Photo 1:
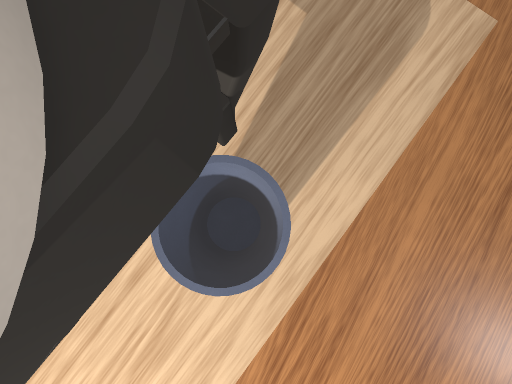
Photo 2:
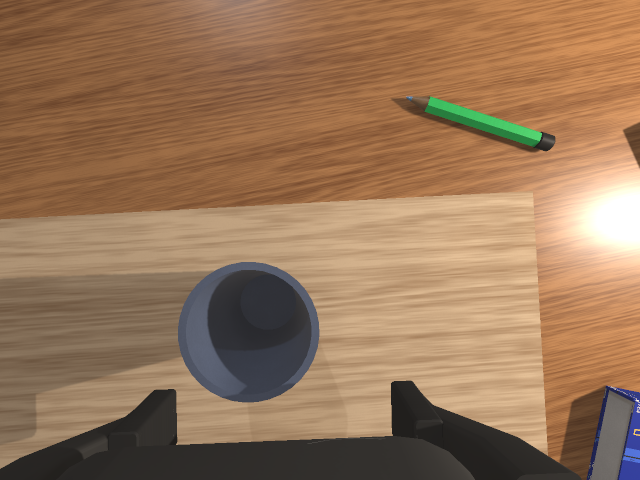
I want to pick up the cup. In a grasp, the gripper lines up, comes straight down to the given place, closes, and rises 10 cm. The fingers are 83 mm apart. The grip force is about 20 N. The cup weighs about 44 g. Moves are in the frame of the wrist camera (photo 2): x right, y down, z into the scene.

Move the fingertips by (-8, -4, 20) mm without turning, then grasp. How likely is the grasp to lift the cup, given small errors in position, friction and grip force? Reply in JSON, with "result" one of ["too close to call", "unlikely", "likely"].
{"result": "too close to call"}

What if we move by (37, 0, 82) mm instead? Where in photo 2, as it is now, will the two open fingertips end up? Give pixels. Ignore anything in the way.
(291, 350) and (424, 346)

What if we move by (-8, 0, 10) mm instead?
(167, 404) and (367, 397)
